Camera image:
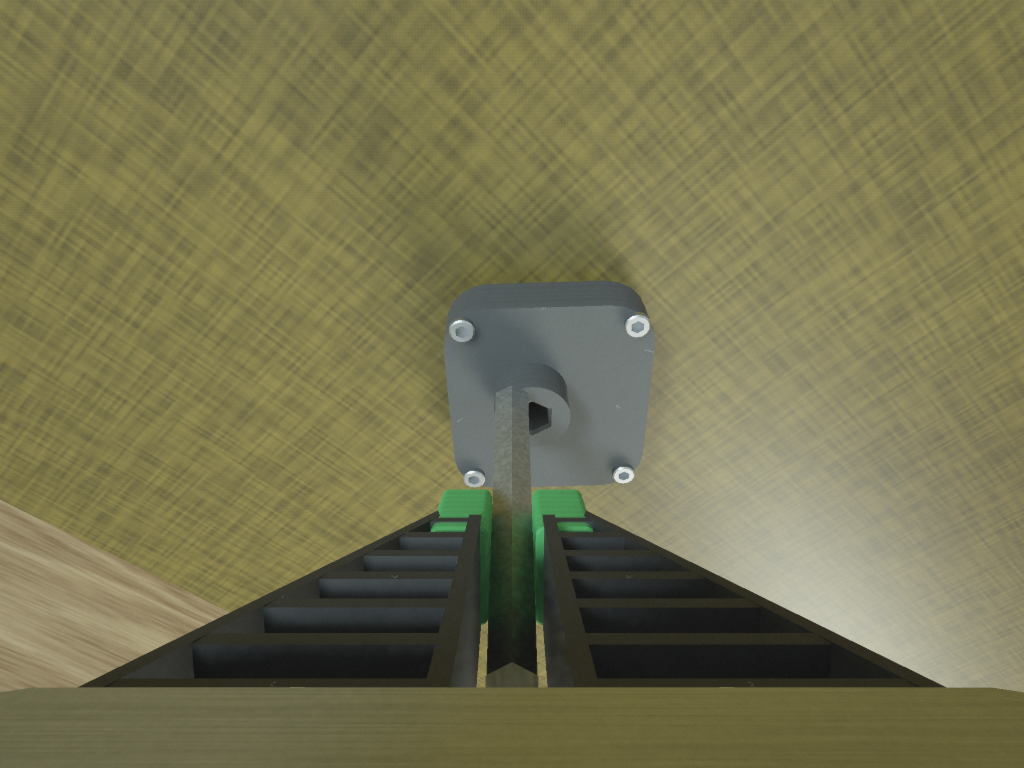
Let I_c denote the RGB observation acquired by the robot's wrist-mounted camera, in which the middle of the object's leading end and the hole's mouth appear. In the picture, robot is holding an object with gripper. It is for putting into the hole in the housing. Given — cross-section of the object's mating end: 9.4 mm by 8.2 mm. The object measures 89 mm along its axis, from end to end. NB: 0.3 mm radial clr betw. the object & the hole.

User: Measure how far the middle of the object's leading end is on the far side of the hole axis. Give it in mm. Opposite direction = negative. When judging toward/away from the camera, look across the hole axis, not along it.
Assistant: -8
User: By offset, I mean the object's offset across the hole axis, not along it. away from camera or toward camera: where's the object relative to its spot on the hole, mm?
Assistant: toward camera, 8 mm
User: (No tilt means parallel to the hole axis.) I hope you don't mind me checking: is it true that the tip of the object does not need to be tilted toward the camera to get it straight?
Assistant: No
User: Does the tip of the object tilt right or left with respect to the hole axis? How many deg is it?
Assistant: right, 1°
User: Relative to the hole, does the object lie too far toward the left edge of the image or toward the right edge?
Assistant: It lies too far toward the left edge.
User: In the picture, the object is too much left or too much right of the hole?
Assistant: Too much left
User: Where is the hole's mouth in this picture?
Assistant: (532, 418)
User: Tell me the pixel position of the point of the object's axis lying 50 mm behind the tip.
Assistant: (511, 543)
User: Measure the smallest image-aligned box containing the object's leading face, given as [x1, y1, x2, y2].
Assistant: [498, 386, 525, 410]
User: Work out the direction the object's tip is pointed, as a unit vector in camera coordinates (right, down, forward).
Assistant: [0.00, -0.55, 0.83]
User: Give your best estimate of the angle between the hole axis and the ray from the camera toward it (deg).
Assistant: 38°
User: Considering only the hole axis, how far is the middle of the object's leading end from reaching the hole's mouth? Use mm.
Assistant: 1 mm
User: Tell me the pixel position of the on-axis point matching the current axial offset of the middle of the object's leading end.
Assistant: (532, 421)
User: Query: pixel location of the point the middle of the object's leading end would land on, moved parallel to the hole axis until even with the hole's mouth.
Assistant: (511, 395)
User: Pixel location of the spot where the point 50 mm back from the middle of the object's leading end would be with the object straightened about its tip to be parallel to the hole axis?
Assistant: (514, 549)
